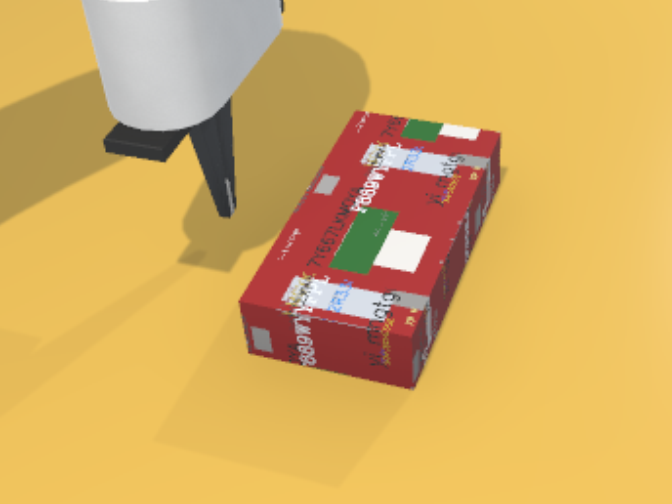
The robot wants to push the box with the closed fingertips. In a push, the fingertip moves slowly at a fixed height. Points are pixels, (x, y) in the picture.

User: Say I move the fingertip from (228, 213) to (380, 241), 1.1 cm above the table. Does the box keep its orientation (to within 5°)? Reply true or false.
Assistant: true

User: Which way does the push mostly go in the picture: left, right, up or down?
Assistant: right
